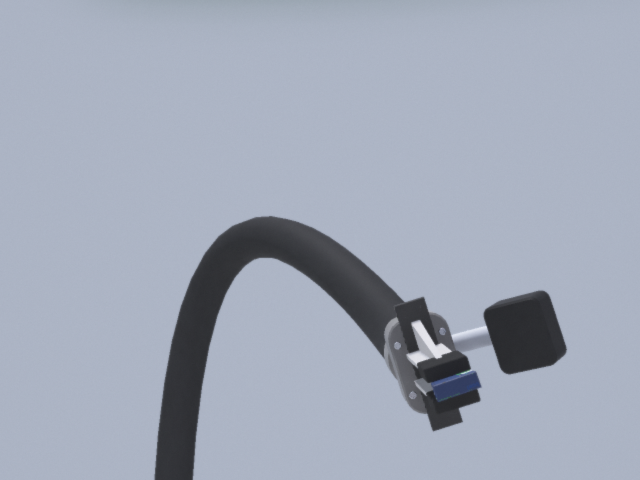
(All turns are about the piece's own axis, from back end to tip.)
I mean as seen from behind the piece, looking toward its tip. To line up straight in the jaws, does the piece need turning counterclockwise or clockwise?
counterclockwise
